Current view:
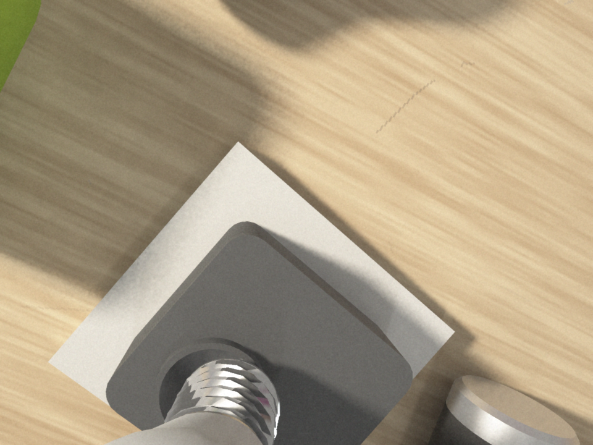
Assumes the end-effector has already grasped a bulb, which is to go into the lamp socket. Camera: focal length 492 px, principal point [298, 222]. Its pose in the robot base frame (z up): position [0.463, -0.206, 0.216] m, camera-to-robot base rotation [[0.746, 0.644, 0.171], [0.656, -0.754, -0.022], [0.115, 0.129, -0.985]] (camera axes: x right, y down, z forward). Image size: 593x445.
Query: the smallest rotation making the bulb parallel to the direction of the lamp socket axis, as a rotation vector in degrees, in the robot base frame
[-8, 5, 0]
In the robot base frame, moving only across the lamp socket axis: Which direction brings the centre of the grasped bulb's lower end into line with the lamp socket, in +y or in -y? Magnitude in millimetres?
-y, 4.1 mm
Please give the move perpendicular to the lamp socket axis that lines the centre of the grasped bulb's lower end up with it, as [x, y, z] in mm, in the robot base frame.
[-3.7, -4.1, 0.0]
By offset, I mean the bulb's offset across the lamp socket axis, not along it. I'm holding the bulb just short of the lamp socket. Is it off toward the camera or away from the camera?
It's off toward the camera.
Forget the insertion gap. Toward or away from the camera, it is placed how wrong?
Too much toward the camera
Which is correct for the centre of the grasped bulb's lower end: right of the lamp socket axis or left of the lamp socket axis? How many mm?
right, 5.3 mm
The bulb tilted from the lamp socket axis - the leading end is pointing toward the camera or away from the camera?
toward
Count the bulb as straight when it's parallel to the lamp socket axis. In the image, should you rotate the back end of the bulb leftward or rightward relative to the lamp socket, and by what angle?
Rightward, 9°
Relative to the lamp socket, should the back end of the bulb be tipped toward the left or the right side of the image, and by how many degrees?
Toward the right side, 9 degrees
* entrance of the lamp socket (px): [210, 397]
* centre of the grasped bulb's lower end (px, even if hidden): [230, 401]
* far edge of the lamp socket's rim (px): [206, 444]
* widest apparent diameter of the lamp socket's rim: 102 px
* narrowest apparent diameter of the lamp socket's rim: 94 px
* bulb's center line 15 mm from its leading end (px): [218, 437]
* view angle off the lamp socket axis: 27°
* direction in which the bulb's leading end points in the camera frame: [0.05, -0.18, 0.98]
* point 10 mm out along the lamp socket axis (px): [208, 416]
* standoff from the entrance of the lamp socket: 4.1 mm
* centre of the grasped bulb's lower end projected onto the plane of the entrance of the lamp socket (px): [231, 394]
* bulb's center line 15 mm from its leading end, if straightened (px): [229, 433]
